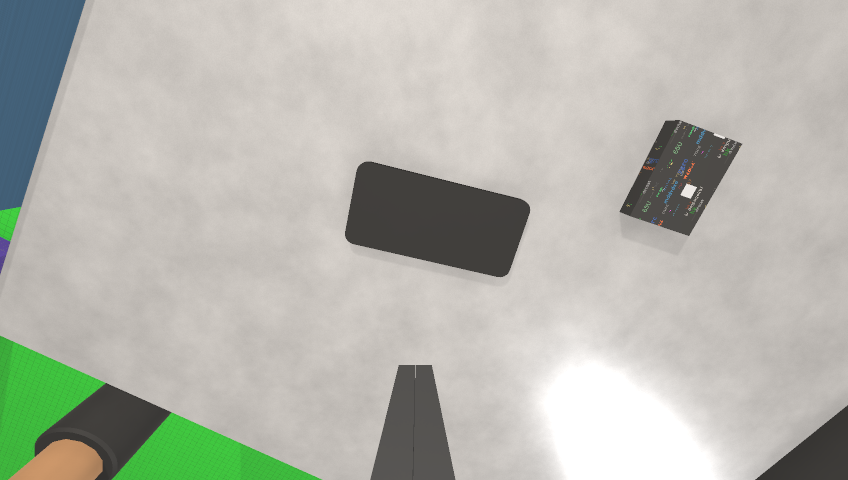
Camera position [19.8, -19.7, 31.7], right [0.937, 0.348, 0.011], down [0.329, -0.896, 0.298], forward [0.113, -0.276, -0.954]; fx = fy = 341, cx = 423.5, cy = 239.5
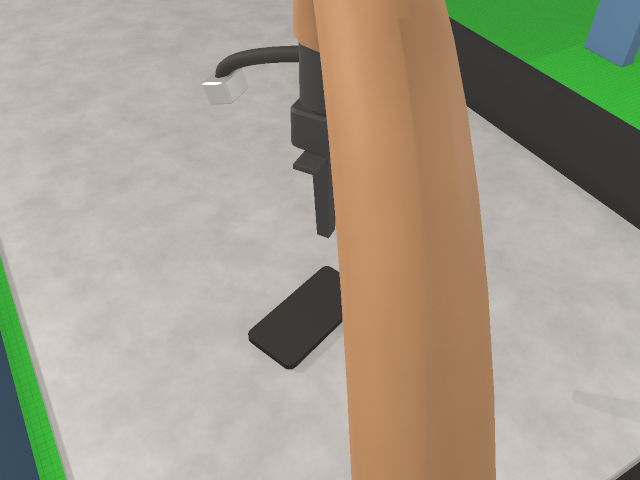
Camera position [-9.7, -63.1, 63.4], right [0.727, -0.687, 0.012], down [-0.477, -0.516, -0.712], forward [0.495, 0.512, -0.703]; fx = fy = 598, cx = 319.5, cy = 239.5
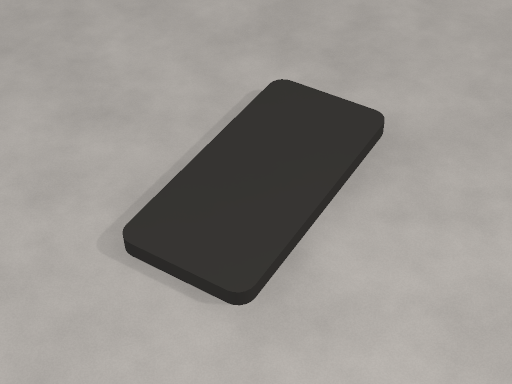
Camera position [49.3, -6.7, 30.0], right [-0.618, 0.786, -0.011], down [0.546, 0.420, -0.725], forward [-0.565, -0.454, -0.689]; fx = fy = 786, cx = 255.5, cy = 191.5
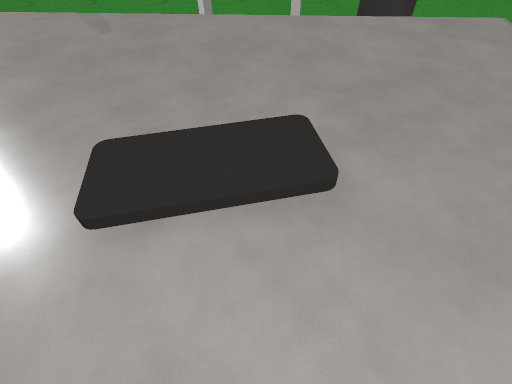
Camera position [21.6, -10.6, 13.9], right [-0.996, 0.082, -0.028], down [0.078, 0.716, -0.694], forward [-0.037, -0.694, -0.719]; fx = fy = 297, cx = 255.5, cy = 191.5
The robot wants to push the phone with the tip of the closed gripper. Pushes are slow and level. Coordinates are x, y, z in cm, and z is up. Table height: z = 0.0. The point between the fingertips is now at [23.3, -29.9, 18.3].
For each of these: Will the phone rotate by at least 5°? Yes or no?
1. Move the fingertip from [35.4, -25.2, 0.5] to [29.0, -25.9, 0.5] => No
